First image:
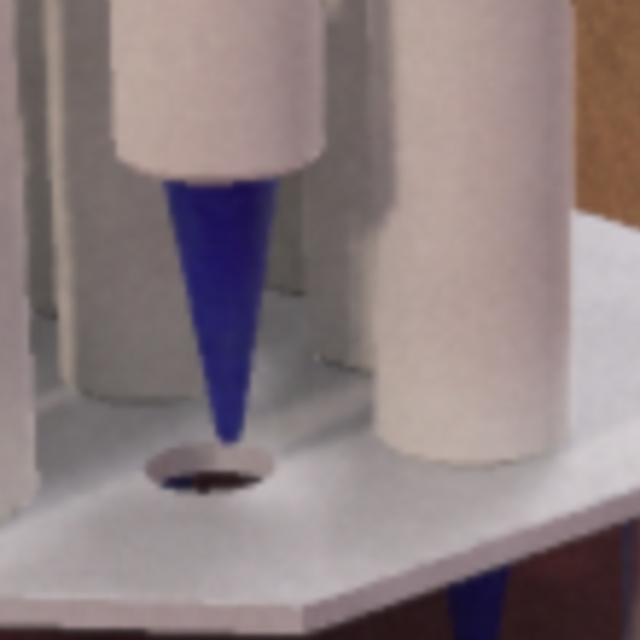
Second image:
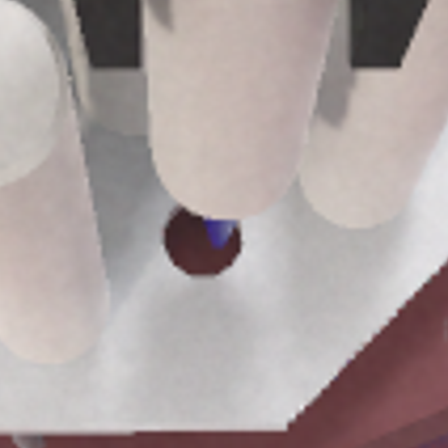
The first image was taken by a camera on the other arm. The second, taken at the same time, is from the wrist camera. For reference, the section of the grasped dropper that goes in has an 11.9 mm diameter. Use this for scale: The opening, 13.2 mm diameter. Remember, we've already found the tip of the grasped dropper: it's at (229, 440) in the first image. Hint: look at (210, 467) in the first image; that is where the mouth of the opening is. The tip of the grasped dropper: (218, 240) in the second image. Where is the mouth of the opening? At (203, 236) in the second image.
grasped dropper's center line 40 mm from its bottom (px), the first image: (216, 42)
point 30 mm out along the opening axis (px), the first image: (200, 176)
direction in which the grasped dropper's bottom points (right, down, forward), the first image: [0.02, 0.97, 0.24]
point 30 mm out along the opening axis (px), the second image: (207, 139)
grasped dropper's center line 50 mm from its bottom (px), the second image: (235, 46)
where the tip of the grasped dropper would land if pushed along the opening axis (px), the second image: (217, 250)
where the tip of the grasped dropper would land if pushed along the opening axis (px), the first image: (230, 476)

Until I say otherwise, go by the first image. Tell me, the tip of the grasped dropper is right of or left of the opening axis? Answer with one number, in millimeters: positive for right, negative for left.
2

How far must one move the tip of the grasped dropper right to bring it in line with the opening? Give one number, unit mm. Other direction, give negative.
-2

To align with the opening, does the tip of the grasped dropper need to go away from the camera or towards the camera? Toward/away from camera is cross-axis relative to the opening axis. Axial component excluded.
away

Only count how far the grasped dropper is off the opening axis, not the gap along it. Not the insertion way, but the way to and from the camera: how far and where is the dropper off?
3 mm too close to the camera

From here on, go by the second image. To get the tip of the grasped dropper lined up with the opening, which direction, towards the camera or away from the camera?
away

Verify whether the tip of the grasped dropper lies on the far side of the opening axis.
no
